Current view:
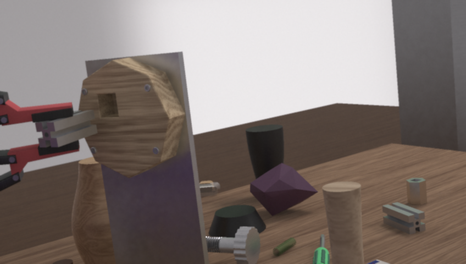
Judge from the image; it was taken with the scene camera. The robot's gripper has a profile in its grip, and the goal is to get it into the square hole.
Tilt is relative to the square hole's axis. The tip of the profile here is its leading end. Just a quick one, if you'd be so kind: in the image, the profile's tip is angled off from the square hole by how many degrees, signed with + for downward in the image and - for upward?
-2.0°

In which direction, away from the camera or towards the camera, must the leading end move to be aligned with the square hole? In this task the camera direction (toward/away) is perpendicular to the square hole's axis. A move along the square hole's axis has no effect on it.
towards

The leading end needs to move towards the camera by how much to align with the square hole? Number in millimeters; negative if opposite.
14.5

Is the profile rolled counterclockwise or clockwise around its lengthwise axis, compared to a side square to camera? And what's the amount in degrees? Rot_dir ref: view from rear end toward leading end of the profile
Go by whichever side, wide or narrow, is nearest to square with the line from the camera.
clockwise, 12.2°
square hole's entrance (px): [107, 105]
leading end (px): [86, 121]
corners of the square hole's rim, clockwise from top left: [96, 94], [114, 93], [118, 117], [100, 117]
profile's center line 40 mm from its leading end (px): [53, 132]
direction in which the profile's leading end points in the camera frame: [0.46, -0.23, 0.86]
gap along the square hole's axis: 14.6 mm
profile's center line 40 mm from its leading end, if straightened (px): [51, 131]
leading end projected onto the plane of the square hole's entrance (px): [98, 118]
